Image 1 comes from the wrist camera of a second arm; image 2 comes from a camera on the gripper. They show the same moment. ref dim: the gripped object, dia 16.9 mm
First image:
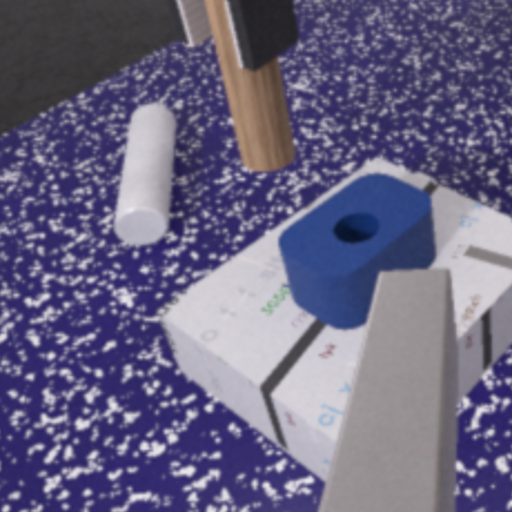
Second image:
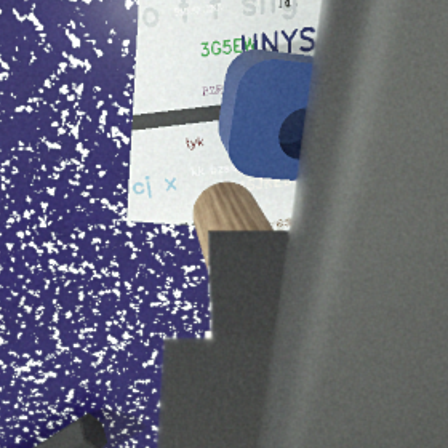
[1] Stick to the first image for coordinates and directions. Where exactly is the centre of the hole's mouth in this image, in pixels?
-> [356, 227]
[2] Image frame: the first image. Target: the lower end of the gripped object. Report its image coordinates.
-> [269, 157]
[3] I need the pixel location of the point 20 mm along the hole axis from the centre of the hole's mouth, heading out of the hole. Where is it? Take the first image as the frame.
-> [350, 190]
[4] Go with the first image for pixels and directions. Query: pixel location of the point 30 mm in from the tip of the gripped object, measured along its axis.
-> [252, 76]
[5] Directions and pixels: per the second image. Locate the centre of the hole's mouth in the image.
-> [304, 134]
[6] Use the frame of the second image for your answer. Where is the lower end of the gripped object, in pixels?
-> [224, 212]
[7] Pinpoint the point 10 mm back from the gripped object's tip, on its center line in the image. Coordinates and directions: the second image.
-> [231, 228]
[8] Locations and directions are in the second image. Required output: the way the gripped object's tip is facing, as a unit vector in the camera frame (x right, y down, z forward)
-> [-0.12, -0.50, 0.86]
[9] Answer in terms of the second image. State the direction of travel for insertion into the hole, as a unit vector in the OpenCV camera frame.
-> [-0.08, -0.50, 0.86]
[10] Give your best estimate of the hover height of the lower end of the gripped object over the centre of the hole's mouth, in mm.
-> 62 mm
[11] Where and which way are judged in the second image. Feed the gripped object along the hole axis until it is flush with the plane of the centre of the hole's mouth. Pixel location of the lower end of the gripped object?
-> [202, 146]
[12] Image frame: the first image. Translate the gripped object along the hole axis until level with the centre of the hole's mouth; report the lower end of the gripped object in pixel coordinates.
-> [301, 289]
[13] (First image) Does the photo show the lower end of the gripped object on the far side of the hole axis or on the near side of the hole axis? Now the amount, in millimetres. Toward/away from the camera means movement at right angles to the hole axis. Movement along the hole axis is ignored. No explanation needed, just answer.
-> Near side, 28 mm
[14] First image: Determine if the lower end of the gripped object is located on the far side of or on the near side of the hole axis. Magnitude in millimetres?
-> Near side, 28 mm
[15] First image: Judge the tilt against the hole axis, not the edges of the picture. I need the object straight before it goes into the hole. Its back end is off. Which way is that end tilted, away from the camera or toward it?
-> Away from the camera.
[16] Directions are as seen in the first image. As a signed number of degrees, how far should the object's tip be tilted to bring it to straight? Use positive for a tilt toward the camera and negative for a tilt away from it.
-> -2°
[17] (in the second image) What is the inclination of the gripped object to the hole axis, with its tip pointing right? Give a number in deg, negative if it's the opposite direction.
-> -2
